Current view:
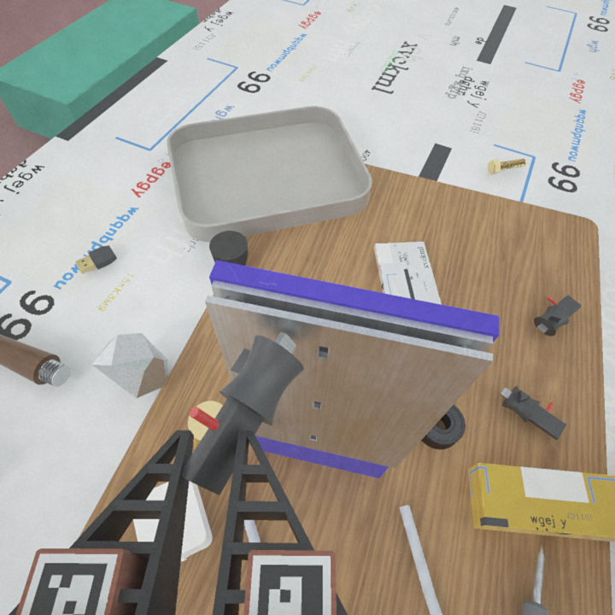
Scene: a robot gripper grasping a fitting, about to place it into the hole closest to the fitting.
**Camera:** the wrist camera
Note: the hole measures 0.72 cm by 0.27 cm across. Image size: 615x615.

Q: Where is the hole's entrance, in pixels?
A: (323, 353)
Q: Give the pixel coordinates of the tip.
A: (288, 338)
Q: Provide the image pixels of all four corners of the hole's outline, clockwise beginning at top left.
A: (319, 346), (328, 348), (326, 359), (318, 357)
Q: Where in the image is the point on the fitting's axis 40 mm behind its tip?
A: (208, 470)
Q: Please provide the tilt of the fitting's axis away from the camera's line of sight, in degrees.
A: 74°
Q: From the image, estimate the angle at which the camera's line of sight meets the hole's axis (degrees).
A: 64°
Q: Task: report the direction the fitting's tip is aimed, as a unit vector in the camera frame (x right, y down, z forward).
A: [0.48, -0.80, 0.36]
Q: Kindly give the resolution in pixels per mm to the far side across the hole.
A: 1.5
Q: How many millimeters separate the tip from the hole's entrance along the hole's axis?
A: 1.0 mm
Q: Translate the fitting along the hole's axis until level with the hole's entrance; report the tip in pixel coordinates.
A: (289, 335)
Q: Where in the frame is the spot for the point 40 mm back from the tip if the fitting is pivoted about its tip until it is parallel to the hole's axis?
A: (247, 485)
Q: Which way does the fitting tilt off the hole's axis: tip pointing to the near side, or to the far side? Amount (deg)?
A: Near side, 9°
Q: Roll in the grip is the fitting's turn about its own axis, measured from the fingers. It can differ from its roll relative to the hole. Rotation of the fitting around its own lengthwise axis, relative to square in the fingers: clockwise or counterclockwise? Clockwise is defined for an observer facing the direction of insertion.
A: Counterclockwise
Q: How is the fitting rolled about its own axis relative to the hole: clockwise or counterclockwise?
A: Counterclockwise
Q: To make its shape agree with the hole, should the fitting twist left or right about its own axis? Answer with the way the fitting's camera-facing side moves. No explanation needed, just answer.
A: Right
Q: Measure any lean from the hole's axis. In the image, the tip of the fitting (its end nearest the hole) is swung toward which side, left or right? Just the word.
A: right
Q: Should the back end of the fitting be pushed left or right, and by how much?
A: Right, 15°
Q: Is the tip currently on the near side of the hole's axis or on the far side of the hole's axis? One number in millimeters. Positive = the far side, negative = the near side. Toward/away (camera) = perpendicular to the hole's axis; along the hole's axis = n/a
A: -5.4
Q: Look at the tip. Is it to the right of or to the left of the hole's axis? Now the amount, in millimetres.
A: Left, 10.7 mm
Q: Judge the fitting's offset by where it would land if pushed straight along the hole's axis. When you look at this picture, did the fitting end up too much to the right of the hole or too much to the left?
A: left
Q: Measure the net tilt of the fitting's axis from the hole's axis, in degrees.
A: 18°
